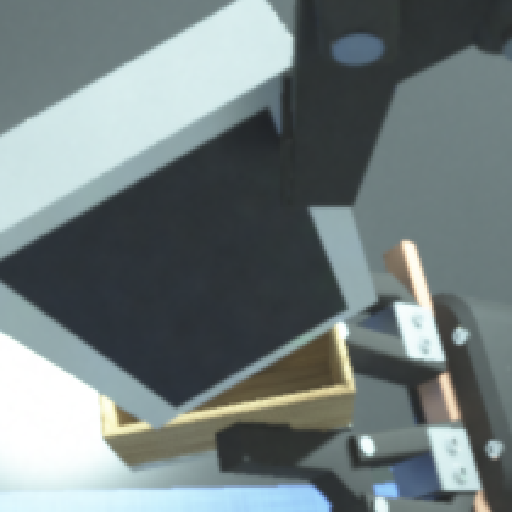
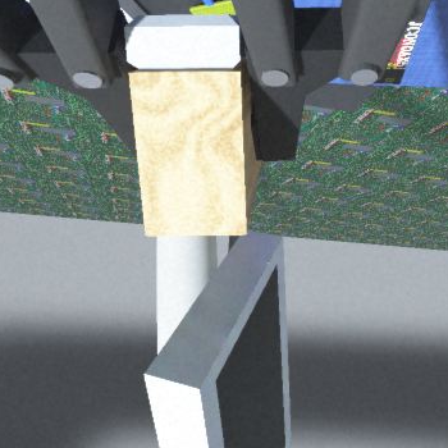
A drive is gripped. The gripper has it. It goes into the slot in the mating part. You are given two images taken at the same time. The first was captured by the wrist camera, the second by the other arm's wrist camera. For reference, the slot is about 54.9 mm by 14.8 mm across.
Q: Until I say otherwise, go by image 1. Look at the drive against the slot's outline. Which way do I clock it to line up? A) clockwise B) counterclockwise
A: A
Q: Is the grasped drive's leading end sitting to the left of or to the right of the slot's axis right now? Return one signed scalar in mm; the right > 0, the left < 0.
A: +9.0
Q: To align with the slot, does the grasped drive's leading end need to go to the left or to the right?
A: left
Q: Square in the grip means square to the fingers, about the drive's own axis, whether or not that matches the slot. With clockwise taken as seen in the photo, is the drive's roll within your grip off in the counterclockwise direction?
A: Yes
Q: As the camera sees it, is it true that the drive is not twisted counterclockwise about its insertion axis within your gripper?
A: No
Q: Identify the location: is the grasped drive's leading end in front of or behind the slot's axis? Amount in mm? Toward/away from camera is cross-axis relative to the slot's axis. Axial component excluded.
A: in front, 2.7 mm
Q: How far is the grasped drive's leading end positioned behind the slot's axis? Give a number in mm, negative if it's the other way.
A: -2.7
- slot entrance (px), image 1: [221, 374]
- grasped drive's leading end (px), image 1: [253, 339]
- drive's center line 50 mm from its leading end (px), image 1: [186, 252]
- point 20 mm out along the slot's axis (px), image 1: [212, 348]
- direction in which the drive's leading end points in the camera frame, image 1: [0.23, 0.44, 0.87]
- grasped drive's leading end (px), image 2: [226, 292]
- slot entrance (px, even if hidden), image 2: [219, 182]
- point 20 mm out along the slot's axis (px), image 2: [223, 254]
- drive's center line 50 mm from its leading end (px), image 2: [240, 426]
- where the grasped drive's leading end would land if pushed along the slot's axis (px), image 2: [221, 196]
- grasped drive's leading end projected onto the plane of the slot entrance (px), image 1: [261, 375]
